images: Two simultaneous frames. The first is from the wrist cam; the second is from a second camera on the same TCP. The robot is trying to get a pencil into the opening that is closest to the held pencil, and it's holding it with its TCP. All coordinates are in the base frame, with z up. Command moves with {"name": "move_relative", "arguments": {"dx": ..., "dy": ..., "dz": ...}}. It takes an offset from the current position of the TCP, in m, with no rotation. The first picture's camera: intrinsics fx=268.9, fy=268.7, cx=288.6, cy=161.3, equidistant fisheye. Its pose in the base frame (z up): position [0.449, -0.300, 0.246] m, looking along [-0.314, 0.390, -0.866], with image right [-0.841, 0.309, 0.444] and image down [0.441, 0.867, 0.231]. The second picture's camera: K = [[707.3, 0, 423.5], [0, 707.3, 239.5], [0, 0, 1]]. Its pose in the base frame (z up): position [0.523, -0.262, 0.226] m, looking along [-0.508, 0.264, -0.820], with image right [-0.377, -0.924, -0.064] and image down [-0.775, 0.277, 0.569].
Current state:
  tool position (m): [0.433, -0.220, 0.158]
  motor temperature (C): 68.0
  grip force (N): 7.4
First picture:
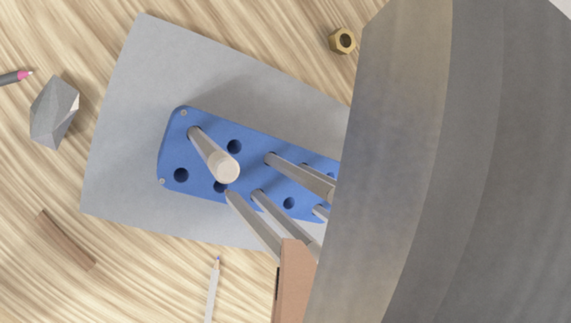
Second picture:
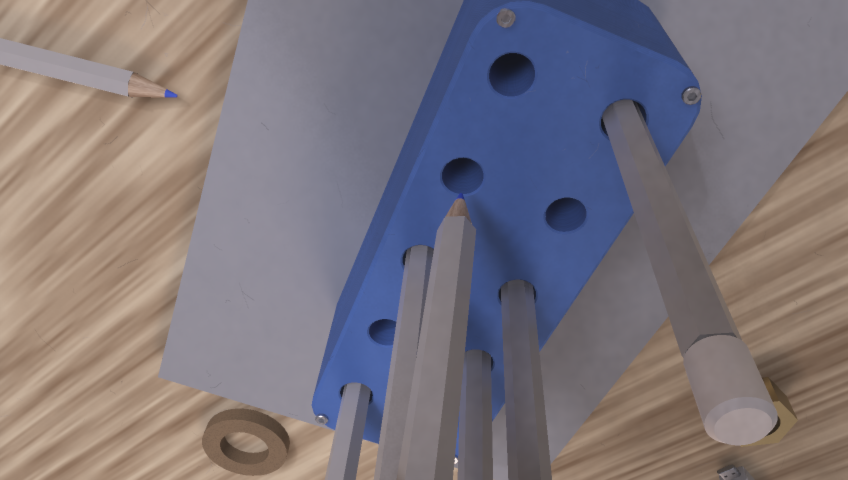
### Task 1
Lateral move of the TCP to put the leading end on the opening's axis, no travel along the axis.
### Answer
{"name": "move_relative", "arguments": {"dx": 0.001, "dy": -0.001, "dz": 0.000}}
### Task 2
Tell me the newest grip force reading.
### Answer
7.4 N
